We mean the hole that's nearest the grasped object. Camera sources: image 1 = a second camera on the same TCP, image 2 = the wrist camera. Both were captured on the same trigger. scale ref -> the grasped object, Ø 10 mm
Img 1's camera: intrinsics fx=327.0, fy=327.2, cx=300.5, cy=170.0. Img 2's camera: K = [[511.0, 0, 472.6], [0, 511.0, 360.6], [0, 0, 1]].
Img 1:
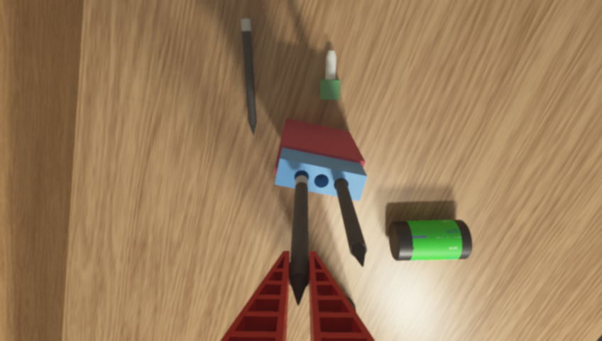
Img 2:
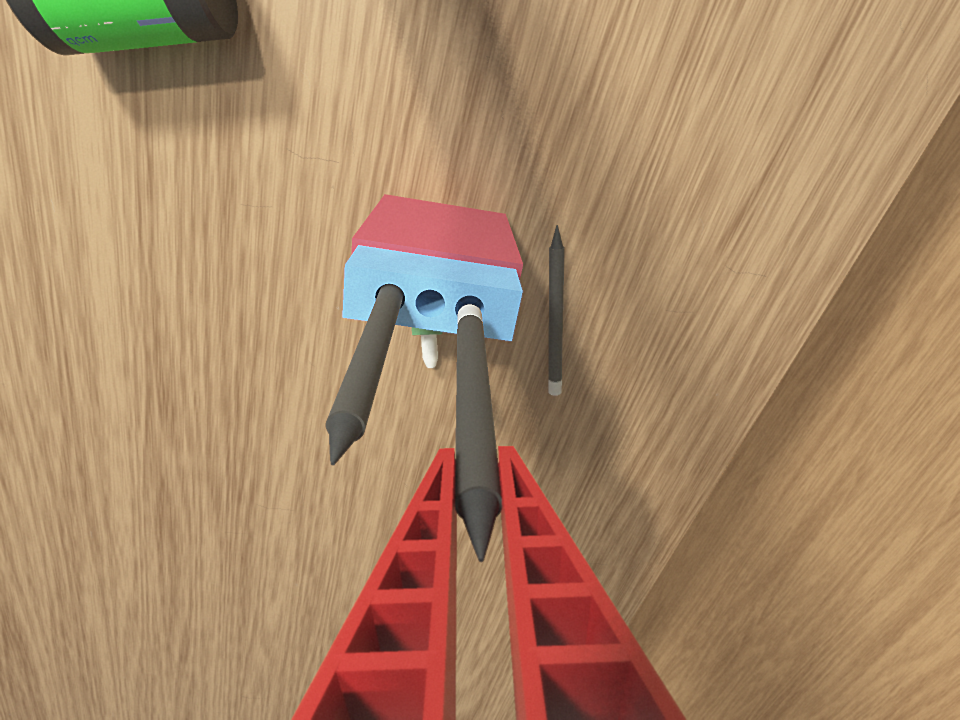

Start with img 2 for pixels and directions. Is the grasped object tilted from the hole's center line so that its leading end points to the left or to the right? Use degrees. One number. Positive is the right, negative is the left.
-0.3
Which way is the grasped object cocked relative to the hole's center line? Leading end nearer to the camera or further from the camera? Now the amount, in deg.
Further, 2.5°
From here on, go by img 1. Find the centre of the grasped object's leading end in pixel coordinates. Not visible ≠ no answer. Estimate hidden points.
[301, 180]
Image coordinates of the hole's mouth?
[301, 177]
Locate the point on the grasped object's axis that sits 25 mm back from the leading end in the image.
[301, 195]
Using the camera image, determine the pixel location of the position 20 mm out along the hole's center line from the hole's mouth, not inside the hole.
[301, 186]
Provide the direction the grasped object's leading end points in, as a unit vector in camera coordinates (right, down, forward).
[0.01, -0.40, 0.92]
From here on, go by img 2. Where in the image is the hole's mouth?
[469, 309]
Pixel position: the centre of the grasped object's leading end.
[469, 315]
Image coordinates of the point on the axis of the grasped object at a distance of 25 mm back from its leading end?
[470, 339]
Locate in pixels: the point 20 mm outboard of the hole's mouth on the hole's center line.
[470, 329]
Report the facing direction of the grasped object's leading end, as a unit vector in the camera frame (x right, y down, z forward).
[-0.02, -0.43, 0.90]
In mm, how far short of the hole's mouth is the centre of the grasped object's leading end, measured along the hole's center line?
7.1 mm
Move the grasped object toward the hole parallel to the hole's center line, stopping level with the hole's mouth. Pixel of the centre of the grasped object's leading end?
[469, 308]
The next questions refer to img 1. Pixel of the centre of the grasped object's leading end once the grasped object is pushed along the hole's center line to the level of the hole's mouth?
[301, 177]
